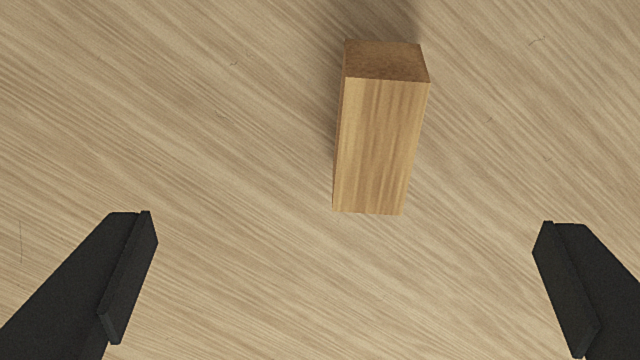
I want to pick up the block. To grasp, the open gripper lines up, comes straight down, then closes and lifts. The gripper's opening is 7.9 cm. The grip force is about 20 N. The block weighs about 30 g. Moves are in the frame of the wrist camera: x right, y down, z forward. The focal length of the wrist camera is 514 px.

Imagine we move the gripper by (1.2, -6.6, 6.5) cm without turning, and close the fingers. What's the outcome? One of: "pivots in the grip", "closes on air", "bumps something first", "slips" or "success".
closes on air

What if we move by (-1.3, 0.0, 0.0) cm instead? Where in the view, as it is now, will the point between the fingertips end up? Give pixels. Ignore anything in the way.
(281, 230)

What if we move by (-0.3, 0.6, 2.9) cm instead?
(327, 242)
